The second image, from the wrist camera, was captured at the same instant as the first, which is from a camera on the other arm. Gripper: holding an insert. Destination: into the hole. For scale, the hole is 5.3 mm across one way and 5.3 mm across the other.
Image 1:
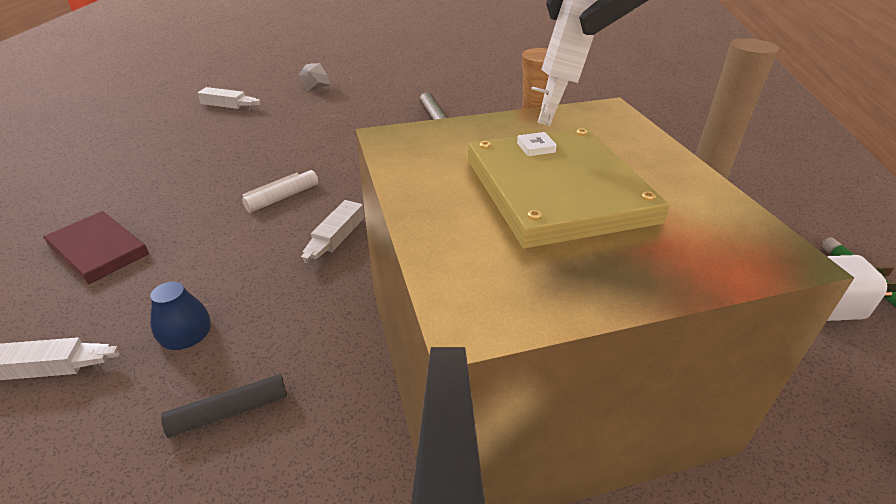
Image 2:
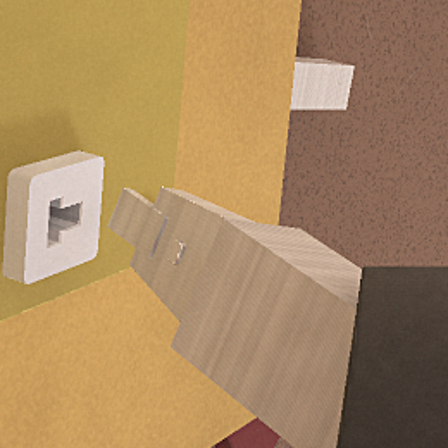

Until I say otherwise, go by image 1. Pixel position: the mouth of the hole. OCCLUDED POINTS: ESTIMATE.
[536, 140]
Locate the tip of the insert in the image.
[543, 123]
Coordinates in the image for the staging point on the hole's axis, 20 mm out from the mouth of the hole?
[542, 93]
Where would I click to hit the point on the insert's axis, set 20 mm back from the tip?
[560, 72]
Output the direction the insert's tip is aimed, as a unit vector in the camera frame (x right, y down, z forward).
[-0.24, 0.87, 0.43]
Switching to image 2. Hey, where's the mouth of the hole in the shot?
[65, 218]
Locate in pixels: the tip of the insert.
[130, 208]
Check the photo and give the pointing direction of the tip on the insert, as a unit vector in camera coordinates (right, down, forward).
[-0.70, -0.37, 0.61]
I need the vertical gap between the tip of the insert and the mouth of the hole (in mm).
9.0
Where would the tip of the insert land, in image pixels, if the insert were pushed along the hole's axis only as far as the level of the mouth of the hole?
[65, 189]
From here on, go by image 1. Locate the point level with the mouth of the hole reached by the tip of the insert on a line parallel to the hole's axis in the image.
[540, 144]
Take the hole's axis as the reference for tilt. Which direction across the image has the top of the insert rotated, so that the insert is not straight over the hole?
Right
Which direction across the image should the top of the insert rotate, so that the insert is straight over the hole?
Left
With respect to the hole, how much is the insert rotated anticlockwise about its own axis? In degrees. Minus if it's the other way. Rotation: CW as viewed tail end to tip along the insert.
-14
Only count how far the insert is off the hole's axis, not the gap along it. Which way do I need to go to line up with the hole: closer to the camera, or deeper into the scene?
Deeper into the scene.
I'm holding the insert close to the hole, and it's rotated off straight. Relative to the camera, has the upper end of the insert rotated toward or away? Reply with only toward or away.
away
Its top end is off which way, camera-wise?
Away from the camera.
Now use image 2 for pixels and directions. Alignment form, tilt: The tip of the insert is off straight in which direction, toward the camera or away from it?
The tip is off straight by 12° away from the camera.
